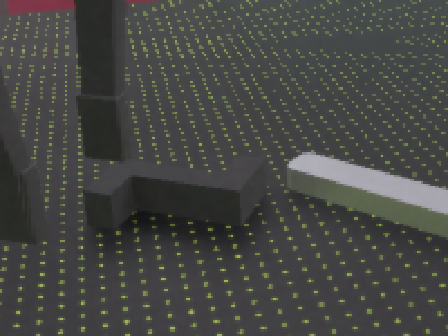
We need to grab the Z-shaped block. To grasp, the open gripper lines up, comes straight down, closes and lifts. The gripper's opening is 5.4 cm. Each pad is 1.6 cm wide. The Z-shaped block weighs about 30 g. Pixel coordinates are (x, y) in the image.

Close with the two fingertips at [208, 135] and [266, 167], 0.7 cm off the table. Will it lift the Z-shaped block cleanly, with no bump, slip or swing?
No
